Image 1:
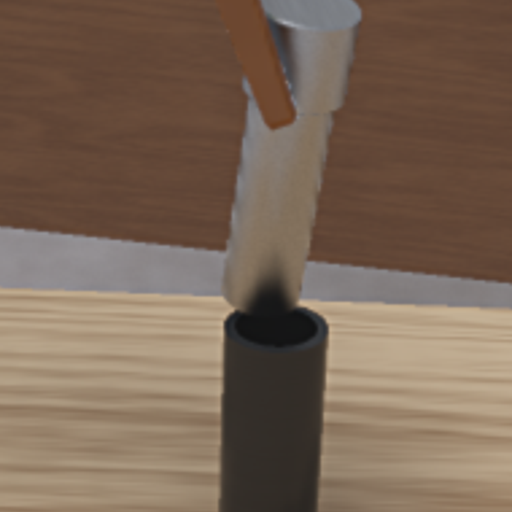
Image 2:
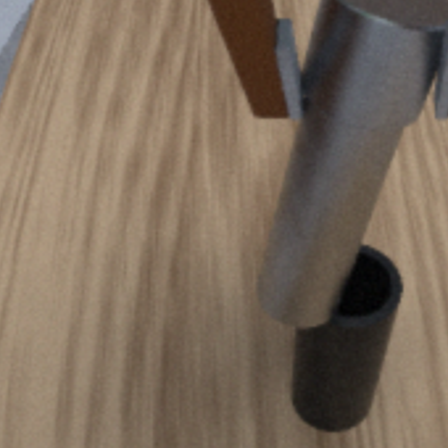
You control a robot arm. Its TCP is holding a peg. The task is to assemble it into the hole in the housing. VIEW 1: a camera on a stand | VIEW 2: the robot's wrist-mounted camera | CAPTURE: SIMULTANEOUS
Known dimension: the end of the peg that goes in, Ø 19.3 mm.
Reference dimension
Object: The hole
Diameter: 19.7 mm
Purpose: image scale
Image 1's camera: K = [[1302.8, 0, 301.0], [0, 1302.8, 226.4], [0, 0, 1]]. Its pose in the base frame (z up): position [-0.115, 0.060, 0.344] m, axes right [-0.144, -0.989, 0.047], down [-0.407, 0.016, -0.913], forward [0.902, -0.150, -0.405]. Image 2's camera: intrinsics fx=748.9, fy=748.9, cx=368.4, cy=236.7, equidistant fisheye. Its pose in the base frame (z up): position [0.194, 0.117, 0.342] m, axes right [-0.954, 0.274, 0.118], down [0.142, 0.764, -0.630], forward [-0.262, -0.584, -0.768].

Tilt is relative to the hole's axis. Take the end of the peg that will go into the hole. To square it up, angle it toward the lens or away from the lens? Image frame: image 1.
Toward the lens
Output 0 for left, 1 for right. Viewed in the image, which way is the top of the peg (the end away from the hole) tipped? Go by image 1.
1
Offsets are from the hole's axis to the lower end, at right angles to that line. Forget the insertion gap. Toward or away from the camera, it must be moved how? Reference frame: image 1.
Toward the camera
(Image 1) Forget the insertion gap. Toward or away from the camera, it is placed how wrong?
Too far away from the camera
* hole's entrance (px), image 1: (276, 326)
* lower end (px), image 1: (260, 292)
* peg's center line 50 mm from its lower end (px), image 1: (290, 114)
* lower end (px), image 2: (297, 294)
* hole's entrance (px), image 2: (350, 282)
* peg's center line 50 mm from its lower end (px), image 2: (352, 119)
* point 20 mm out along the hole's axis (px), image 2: (360, 229)
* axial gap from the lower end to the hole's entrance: 2.1 mm
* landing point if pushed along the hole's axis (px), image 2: (297, 299)
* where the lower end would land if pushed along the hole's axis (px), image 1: (260, 300)
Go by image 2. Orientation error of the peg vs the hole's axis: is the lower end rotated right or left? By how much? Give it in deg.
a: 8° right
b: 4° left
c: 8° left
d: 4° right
c
